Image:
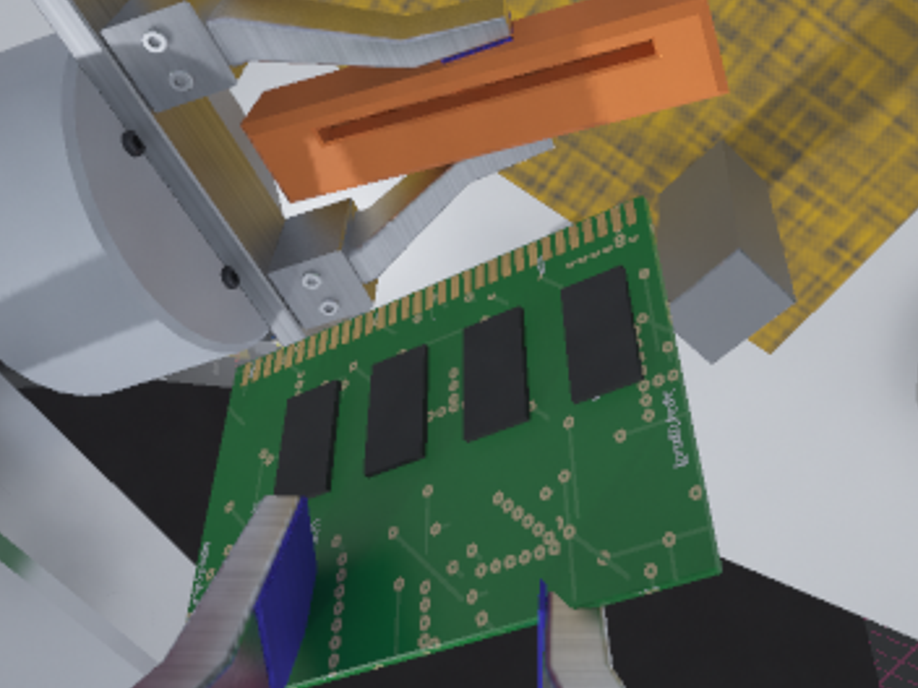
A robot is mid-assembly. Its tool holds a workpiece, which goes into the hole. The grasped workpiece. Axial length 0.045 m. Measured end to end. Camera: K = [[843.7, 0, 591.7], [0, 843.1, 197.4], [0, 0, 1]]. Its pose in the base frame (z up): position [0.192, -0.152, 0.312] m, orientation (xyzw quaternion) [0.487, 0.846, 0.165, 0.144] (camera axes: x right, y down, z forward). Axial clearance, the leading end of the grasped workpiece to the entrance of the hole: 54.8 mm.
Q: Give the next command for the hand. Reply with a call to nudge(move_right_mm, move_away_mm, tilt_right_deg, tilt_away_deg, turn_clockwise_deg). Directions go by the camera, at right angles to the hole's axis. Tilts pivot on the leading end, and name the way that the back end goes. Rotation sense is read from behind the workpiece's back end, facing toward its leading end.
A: nudge(0.3, -0.3, -11, -10, 11)
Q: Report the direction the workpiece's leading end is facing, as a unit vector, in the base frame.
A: [-0.26, -0.35, -0.90]
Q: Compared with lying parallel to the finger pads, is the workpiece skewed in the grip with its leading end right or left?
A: Left
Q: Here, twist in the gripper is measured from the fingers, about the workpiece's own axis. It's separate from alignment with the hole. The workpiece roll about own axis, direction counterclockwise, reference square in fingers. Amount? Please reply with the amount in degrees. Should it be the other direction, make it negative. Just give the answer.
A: 29
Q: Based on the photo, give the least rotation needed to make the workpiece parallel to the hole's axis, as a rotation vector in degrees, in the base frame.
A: [12, -8, -1]
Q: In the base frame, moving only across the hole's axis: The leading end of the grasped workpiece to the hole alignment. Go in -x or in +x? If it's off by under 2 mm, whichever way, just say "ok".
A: ok
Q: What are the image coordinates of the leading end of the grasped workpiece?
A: (426, 289)
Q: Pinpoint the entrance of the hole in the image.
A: (480, 94)
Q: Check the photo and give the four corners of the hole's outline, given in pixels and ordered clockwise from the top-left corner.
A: (315, 131), (652, 40), (656, 55), (322, 144)
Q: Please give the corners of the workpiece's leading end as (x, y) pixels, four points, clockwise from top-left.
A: (242, 363), (633, 197), (639, 204), (251, 368)
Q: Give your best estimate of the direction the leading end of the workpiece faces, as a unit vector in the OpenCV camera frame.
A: [-0.11, -0.74, 0.66]
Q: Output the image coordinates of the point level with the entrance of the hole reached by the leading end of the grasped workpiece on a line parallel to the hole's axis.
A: (478, 95)
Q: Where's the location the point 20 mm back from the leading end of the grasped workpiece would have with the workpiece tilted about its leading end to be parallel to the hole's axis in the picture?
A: (395, 404)
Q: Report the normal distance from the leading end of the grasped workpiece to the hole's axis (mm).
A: 0.4
